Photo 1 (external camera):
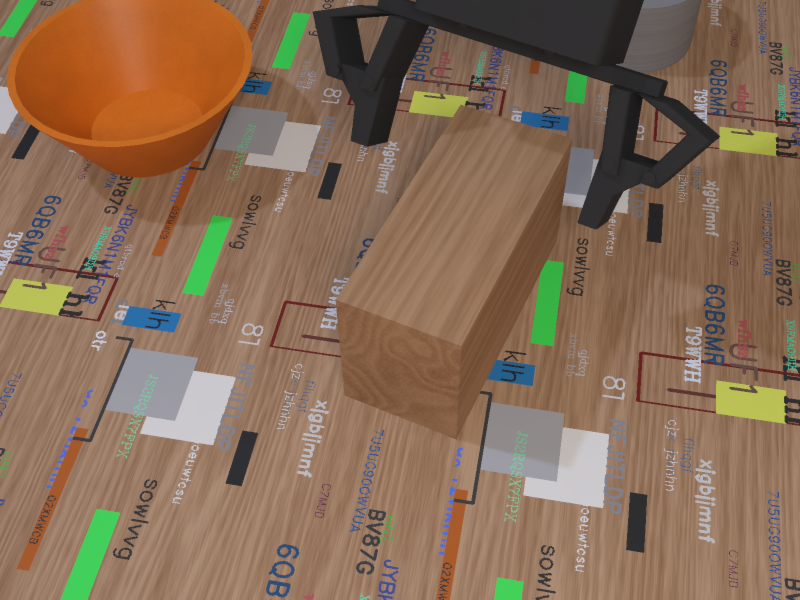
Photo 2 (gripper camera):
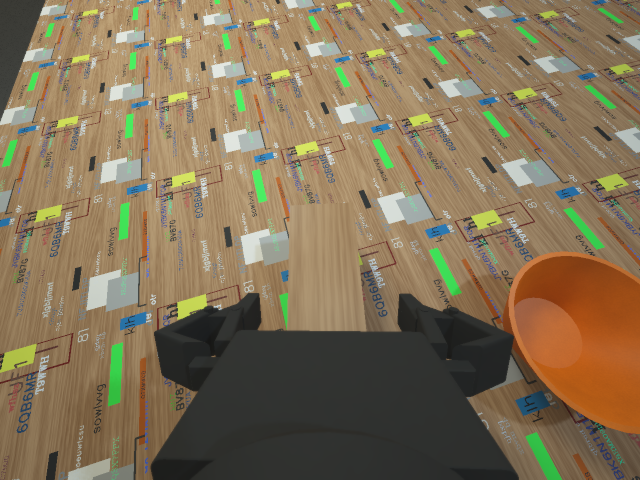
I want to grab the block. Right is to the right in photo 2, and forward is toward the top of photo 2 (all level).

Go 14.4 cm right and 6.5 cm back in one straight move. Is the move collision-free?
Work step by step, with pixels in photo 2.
Path of the gripper's tip: (328, 308) to (610, 438)
Height above the table: 6.0 cm to 6.0 cm
After 2.1 cm, a finger hits the block at (287, 317).
Answer: No.
